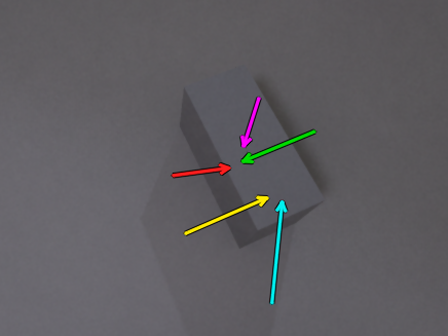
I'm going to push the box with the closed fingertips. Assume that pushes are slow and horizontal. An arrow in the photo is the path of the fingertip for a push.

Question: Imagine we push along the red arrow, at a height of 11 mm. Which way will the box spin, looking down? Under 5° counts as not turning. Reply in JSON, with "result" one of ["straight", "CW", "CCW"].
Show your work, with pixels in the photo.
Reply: The push goes from (173, 175) to (228, 167).
In the photo, it goes mostly right.
The center of mass is at (242, 157). Projected to the push's height, it's at (238, 165).
The push's line passes through the center of mass.
Pushing right, through the center of mass, slides it with almost no turn.
Answer: {"result": "straight"}
